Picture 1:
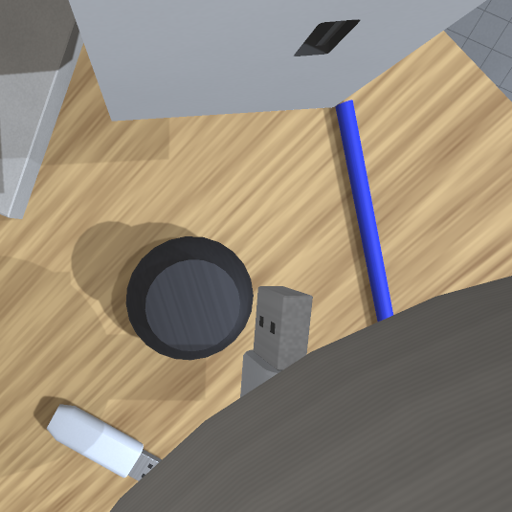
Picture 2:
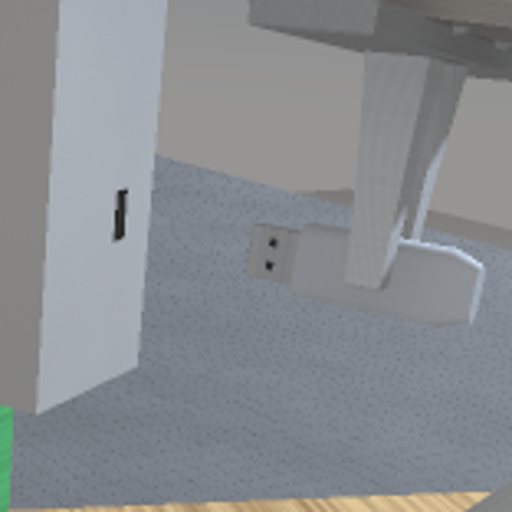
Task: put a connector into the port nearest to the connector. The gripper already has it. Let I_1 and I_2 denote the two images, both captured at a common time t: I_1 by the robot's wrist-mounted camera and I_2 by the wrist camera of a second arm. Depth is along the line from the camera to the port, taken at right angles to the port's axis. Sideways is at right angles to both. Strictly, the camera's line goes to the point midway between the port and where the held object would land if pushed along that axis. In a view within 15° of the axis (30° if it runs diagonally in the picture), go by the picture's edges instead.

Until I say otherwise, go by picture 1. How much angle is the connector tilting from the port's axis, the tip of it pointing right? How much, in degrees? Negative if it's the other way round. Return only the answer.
1
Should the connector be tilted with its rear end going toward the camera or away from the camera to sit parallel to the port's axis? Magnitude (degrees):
toward, 1°
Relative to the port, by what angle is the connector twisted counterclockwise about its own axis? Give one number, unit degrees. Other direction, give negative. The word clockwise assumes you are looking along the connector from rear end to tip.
-7
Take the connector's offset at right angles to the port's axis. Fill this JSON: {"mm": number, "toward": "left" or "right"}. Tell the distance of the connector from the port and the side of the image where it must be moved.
{"mm": 3.1, "toward": "right"}
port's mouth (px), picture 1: (324, 39)
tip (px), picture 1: (283, 290)
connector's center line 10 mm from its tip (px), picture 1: (278, 349)
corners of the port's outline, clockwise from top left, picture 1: (319, 22), (362, 18), (328, 54), (292, 56)
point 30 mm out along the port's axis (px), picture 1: (307, 252)
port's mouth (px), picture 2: (120, 215)
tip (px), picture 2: (252, 249)
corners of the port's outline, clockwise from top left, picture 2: (117, 190), (127, 188), (123, 239), (113, 242)
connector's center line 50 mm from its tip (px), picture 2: (472, 293)
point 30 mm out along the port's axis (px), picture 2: (233, 234)
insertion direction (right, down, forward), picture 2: [-0.83, -0.21, 0.52]
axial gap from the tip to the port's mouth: 36.1 mm
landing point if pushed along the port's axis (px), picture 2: (114, 225)
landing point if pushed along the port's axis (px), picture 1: (300, 46)
